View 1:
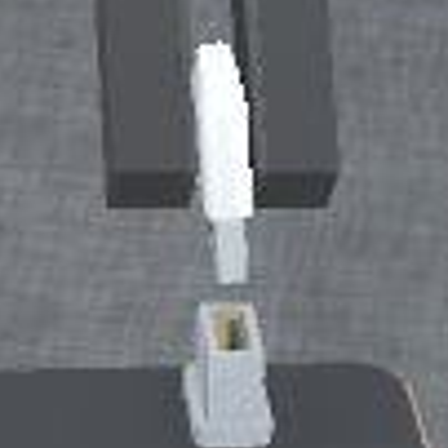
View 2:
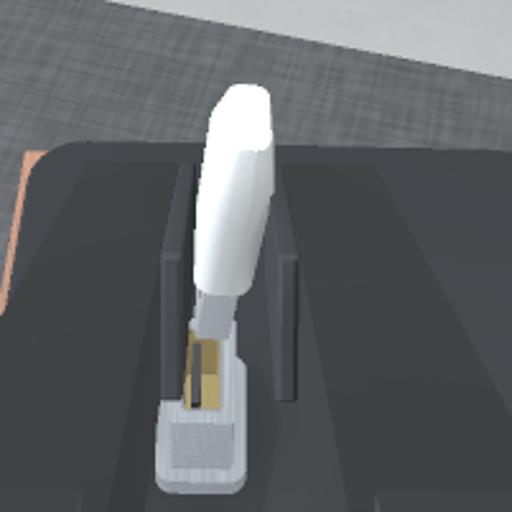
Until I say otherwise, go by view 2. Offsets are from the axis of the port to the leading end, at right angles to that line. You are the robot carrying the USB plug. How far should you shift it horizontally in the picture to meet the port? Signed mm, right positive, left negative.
-1 mm

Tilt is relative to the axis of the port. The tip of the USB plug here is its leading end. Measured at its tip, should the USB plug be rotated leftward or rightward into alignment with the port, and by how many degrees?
Rightward, 5°

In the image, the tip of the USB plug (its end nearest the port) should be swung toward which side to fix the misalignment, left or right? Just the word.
right

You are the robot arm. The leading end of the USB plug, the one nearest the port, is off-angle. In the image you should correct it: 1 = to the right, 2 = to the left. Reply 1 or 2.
1

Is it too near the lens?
No
